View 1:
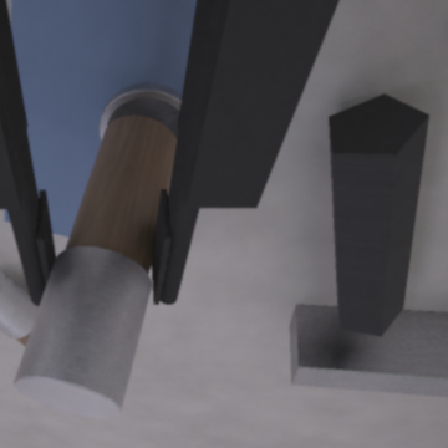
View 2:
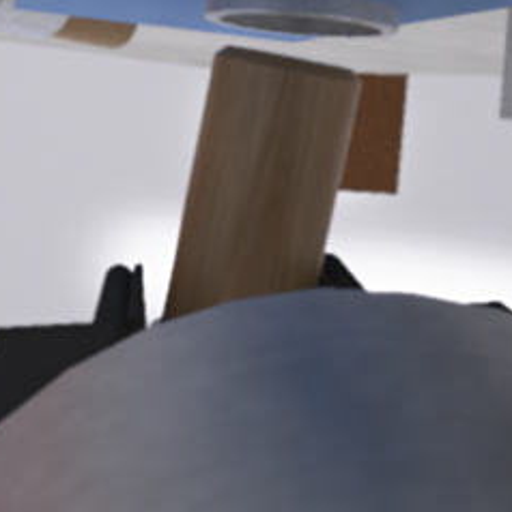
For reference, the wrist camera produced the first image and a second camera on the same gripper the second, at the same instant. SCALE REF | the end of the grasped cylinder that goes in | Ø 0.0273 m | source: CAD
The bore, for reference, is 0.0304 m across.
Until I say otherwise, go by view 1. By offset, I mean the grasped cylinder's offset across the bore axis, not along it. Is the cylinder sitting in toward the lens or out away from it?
in
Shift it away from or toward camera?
Away
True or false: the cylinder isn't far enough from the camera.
True
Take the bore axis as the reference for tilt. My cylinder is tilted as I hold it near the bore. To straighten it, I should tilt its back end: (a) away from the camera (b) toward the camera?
b
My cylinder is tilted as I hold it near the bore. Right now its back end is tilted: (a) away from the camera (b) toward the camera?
a
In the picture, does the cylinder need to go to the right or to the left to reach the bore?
It needs to go to the right.
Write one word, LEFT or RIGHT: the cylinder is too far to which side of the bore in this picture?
LEFT
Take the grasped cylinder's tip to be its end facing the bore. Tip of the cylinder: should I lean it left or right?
Left.
